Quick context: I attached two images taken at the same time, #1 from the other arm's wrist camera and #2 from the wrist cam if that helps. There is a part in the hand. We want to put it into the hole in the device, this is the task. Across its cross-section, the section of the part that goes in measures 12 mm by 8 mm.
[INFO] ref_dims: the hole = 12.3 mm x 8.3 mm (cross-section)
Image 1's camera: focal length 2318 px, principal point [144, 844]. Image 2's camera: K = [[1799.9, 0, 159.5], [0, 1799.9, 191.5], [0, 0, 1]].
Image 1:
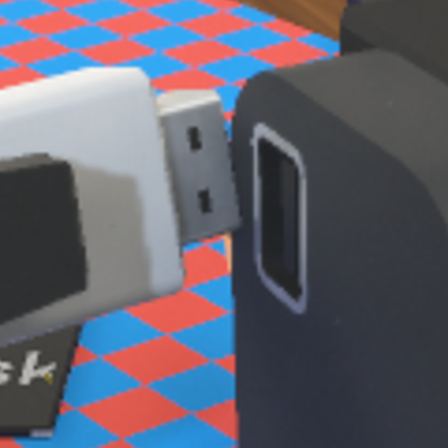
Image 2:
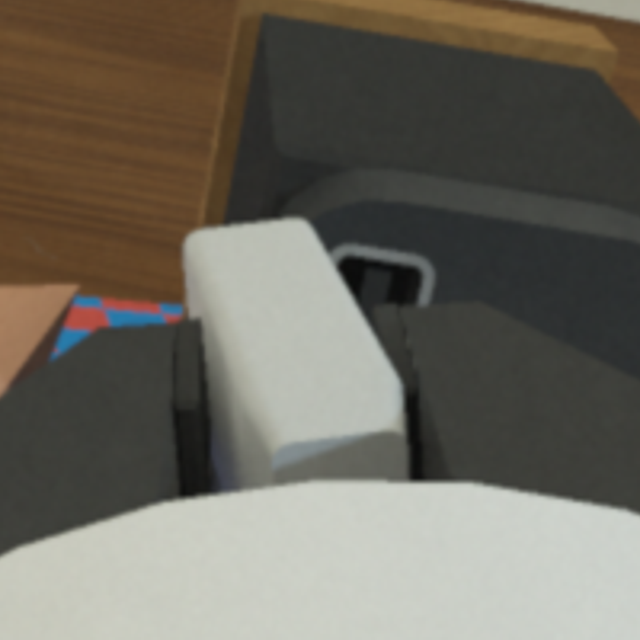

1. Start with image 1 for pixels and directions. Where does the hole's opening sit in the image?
[280, 219]
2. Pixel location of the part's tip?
[209, 159]
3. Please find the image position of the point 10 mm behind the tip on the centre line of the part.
[111, 186]
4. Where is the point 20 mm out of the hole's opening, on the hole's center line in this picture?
[56, 266]
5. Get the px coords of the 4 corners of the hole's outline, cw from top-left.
[257, 131], [300, 163], [302, 306], [261, 271]
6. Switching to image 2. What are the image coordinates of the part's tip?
[240, 290]
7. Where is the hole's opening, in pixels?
[369, 319]
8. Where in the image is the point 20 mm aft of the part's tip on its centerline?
[278, 378]
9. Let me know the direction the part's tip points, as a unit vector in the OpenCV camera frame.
[-0.12, -0.32, 0.94]
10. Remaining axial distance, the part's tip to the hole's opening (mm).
0.9 mm
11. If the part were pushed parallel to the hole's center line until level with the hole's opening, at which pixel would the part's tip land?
[240, 286]
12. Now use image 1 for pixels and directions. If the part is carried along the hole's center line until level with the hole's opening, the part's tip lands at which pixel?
[219, 157]
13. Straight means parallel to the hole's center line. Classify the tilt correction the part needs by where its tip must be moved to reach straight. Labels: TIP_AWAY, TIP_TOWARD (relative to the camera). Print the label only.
TIP_TOWARD
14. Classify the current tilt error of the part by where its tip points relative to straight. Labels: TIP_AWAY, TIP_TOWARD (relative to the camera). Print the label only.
TIP_AWAY
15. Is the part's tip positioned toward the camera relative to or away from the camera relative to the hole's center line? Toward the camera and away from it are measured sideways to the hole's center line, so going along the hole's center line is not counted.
Away
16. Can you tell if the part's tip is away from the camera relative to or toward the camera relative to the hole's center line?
Away
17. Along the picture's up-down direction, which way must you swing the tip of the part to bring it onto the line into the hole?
Downward
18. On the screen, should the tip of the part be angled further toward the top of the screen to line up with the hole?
No
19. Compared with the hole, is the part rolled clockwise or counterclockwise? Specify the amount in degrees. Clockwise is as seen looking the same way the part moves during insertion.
14° counterclockwise
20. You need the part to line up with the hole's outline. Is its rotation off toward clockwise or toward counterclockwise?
It's off toward counterclockwise.
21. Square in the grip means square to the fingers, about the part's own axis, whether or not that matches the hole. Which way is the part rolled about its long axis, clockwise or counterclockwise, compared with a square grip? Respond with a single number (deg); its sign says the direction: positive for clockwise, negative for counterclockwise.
0
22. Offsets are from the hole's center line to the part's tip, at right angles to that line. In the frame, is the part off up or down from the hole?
up
